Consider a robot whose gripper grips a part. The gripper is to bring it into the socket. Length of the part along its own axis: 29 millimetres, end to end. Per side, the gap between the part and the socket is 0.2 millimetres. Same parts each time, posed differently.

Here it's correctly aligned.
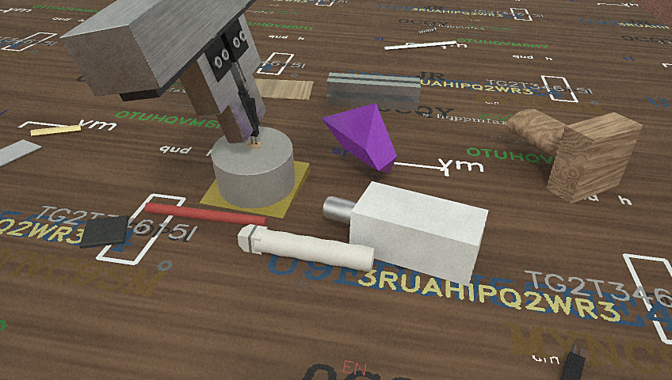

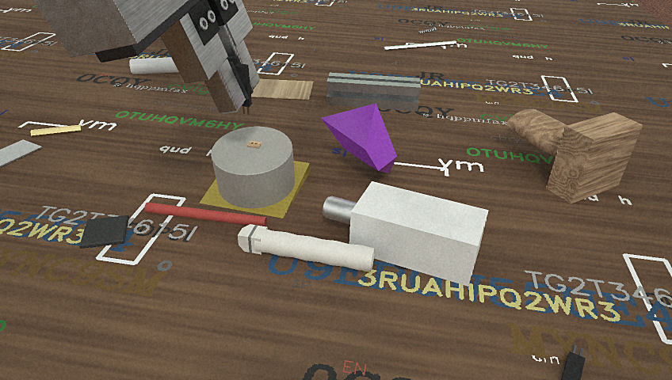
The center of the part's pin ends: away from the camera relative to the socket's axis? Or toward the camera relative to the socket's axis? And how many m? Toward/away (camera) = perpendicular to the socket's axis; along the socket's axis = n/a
0.000 m

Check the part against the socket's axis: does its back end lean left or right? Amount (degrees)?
Right, 2.2°
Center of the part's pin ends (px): (246, 114)
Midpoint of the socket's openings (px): (254, 143)

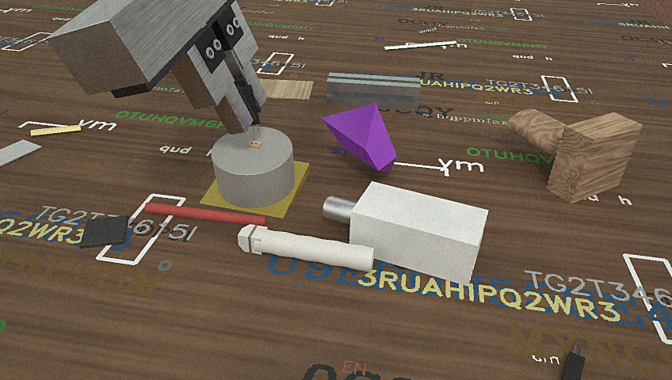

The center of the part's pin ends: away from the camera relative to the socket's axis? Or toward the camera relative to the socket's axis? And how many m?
Away, 0.002 m

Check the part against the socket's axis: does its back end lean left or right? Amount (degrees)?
Left, 4.8°
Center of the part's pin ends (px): (256, 131)
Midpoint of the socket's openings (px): (254, 143)

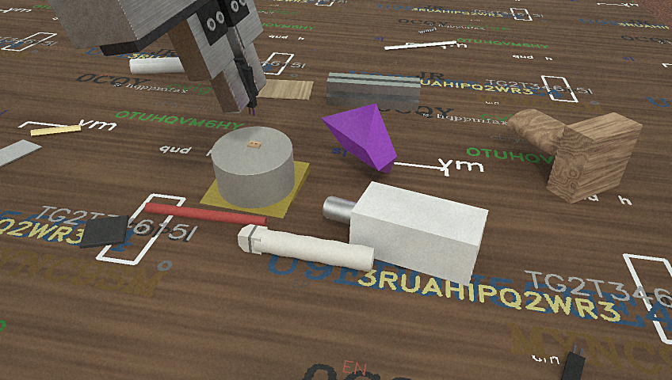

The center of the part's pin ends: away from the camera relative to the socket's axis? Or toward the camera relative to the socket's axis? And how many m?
Away, 0.002 m

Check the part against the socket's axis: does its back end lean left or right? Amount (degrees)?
Left, 0.1°
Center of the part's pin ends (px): (252, 114)
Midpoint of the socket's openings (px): (254, 143)
